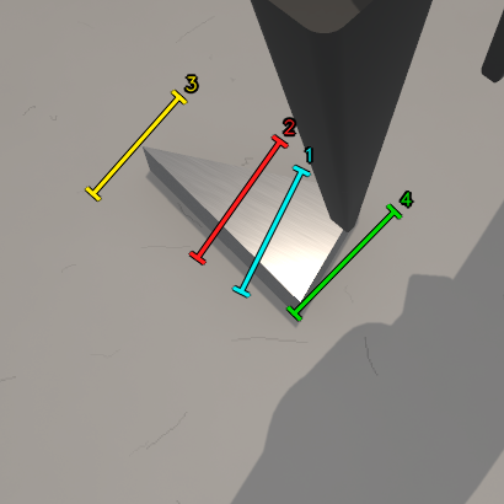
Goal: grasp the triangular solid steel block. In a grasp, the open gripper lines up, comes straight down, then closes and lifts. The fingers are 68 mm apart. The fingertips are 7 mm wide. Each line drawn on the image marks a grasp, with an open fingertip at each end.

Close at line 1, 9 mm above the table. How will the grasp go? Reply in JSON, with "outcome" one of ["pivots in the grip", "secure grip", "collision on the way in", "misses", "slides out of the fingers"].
{"outcome": "secure grip"}
